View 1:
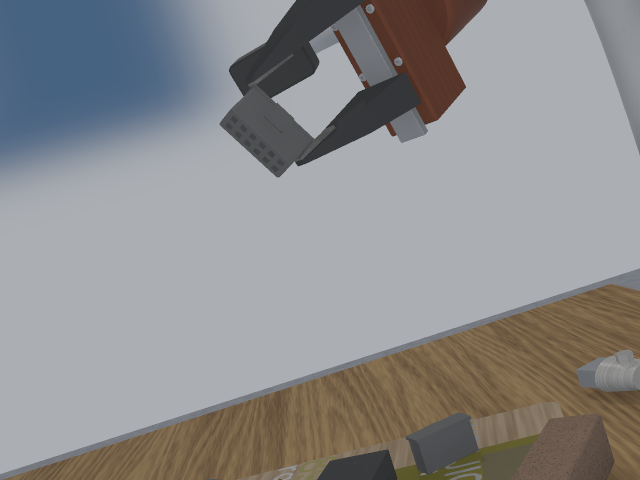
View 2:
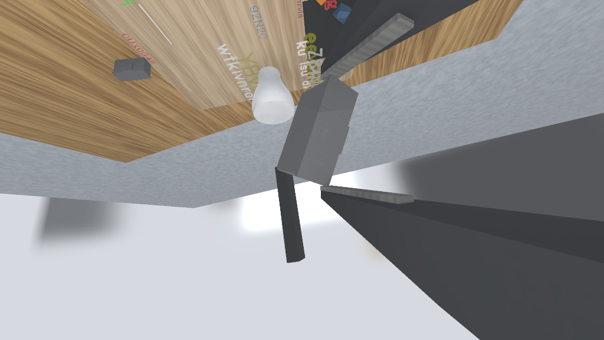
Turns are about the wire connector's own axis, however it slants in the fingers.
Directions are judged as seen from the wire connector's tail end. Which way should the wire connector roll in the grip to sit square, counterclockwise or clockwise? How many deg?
counterclockwise, 18°

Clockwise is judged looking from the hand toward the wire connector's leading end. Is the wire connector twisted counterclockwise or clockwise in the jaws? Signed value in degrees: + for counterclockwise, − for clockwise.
-18

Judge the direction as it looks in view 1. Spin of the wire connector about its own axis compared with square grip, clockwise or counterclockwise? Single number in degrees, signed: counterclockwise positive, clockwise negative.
18

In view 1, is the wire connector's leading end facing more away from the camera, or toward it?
toward
